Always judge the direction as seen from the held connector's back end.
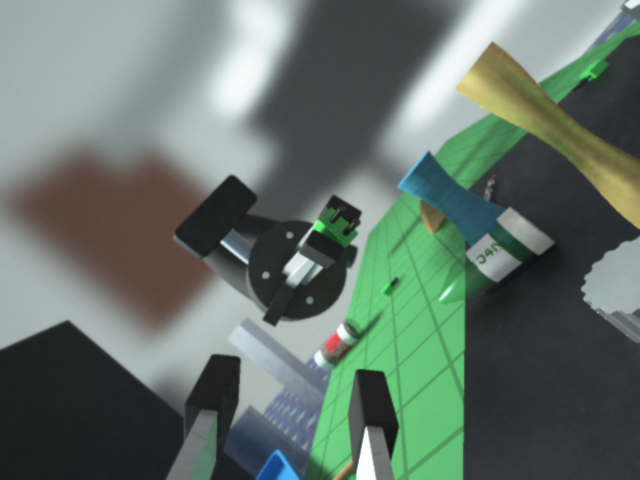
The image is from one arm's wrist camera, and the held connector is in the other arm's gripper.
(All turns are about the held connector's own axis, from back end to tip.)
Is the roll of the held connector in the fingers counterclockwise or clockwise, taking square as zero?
Counterclockwise
